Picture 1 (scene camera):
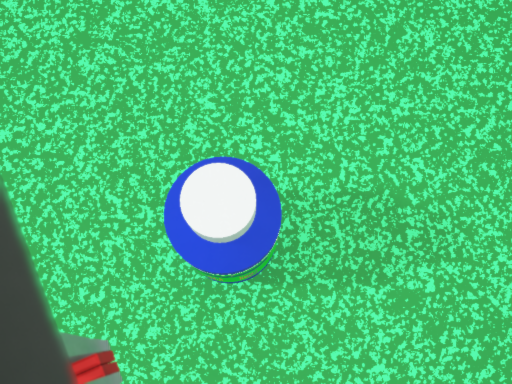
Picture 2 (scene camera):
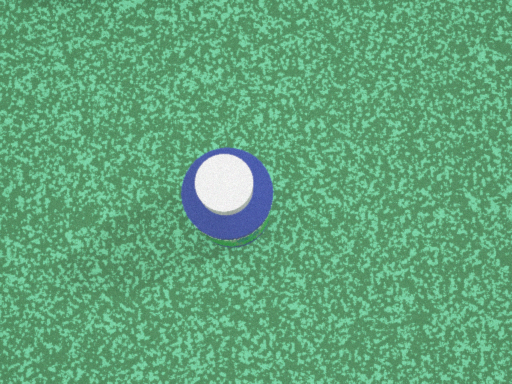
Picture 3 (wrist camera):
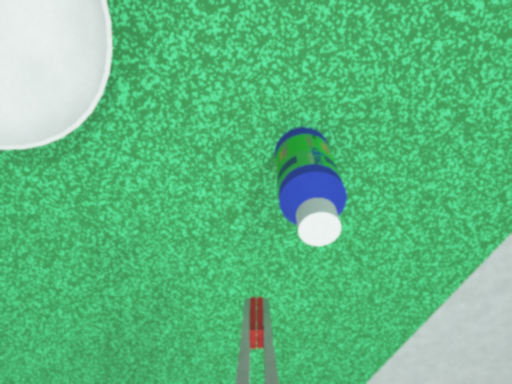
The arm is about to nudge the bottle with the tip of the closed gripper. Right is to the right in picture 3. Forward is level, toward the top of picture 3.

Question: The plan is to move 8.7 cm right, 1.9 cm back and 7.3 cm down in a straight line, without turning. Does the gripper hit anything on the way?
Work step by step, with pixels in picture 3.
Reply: Path of the gripper's tip: (256, 305) to (406, 226)
Height above the table: 20.8 cm to 13.4 cm
Nothing is in the way.
Answer: No
